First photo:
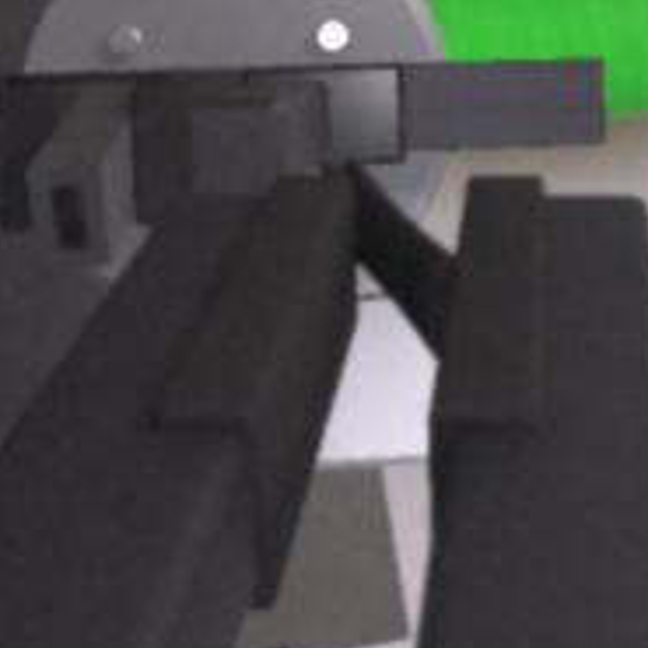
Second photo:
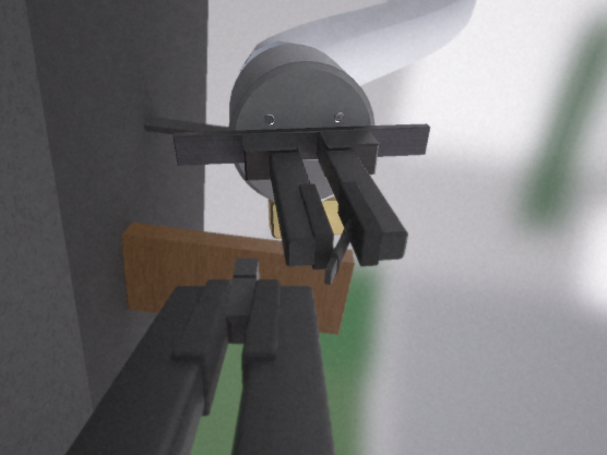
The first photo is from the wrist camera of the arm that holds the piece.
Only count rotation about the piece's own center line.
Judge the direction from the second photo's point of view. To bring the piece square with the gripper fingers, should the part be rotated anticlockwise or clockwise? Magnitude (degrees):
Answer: 0°
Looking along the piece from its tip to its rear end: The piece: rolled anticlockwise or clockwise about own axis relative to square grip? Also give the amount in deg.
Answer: 0°
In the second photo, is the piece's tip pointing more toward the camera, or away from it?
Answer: Toward
